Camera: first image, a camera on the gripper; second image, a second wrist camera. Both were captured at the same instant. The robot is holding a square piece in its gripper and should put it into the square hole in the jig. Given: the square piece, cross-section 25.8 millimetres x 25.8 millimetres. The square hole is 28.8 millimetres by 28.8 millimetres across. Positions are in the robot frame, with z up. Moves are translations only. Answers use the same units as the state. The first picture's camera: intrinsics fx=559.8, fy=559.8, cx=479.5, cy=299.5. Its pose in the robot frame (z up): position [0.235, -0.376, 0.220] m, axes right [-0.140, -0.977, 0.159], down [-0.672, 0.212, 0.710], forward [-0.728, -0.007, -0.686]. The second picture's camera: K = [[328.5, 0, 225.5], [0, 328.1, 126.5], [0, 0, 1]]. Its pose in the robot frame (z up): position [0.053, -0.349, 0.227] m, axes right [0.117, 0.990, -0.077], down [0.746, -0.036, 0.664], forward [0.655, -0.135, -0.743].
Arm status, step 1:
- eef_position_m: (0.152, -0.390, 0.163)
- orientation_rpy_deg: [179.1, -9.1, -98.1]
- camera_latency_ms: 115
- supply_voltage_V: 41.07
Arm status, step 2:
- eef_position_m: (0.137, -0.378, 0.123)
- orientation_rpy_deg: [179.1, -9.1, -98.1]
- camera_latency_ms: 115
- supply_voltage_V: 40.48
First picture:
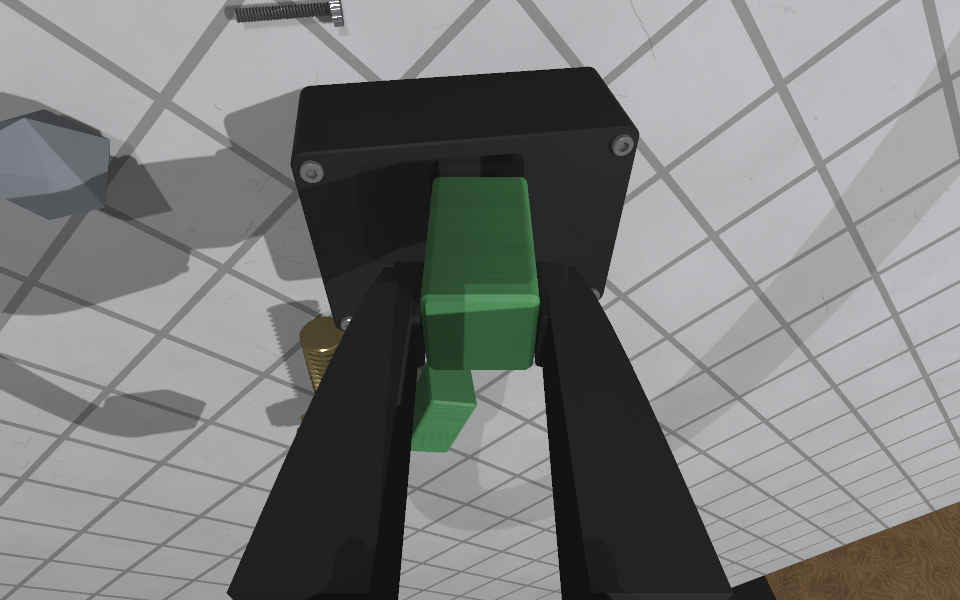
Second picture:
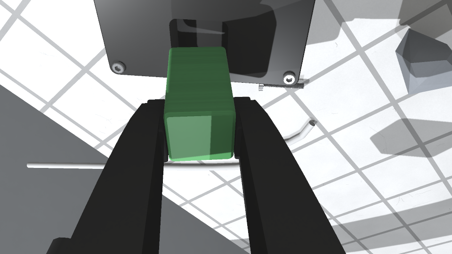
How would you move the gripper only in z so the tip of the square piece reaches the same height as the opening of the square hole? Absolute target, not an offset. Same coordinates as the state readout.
(0.137, -0.378, 0.109)

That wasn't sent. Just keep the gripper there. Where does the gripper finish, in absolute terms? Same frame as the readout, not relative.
(0.137, -0.378, 0.123)
